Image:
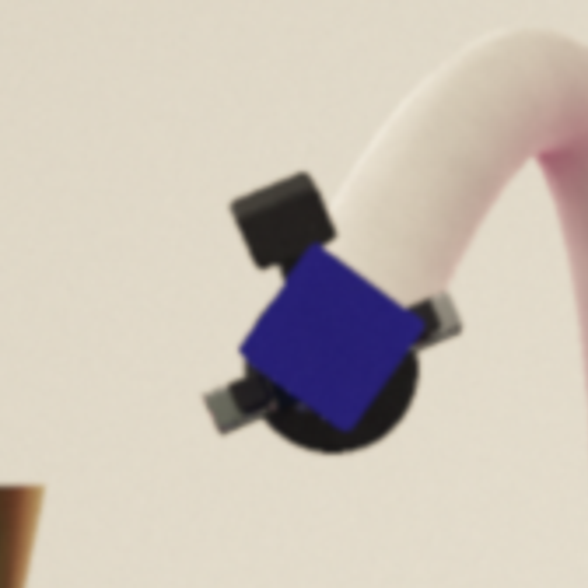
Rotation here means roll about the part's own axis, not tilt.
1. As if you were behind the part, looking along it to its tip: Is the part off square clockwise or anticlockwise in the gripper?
clockwise

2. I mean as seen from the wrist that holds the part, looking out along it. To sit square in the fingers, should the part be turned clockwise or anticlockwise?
anticlockwise

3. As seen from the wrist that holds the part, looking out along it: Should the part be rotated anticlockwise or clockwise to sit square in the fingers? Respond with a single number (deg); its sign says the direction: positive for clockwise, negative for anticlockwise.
-30
